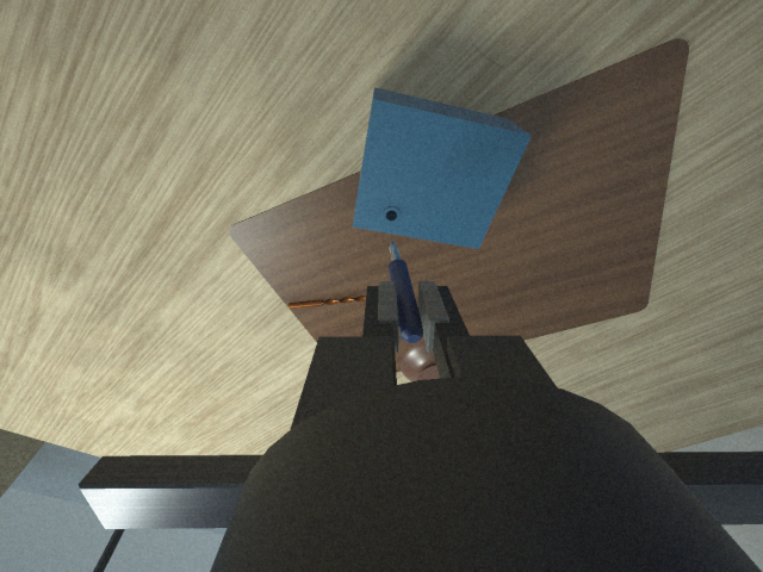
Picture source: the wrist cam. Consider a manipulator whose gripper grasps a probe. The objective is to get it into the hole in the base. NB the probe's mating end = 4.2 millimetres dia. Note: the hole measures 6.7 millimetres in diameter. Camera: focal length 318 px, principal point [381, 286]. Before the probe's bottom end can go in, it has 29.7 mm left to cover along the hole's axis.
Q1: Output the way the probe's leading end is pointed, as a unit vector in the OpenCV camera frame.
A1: [-0.09, -0.64, 0.76]
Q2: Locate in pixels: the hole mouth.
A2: [391, 215]
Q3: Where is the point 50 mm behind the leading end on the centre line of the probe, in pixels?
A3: [407, 309]
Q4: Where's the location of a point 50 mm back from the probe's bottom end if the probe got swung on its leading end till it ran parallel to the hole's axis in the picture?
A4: [395, 308]
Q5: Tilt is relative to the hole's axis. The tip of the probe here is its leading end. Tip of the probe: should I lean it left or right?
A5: Right.
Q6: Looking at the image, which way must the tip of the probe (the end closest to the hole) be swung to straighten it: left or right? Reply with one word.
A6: right
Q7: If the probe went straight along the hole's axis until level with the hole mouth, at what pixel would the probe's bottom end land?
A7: [390, 214]
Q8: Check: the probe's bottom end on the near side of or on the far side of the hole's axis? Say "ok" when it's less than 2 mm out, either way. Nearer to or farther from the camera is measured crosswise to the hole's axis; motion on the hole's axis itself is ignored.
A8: ok
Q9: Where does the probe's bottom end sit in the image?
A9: [391, 241]
